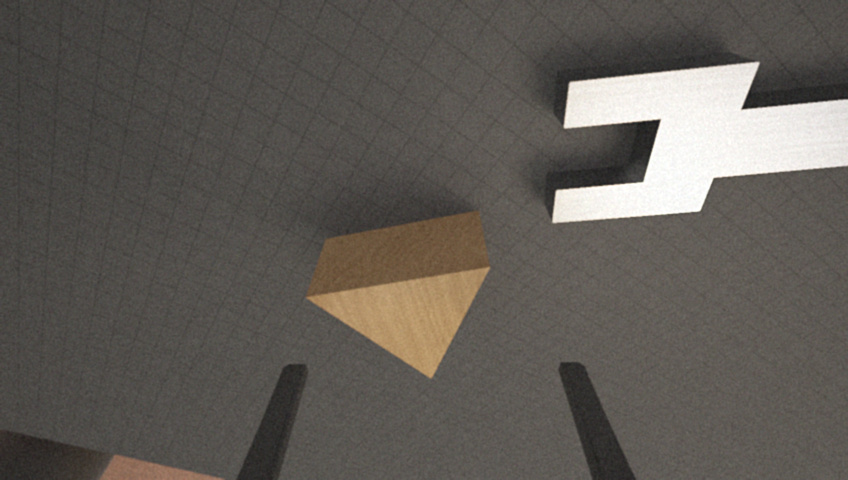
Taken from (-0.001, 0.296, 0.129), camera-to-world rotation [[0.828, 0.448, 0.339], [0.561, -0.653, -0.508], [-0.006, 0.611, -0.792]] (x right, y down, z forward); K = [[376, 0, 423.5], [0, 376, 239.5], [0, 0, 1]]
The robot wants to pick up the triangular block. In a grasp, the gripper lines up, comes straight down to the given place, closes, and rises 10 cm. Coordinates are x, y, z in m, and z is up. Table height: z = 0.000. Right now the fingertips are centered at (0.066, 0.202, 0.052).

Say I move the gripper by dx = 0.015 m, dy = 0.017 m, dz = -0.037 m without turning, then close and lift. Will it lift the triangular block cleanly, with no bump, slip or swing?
No
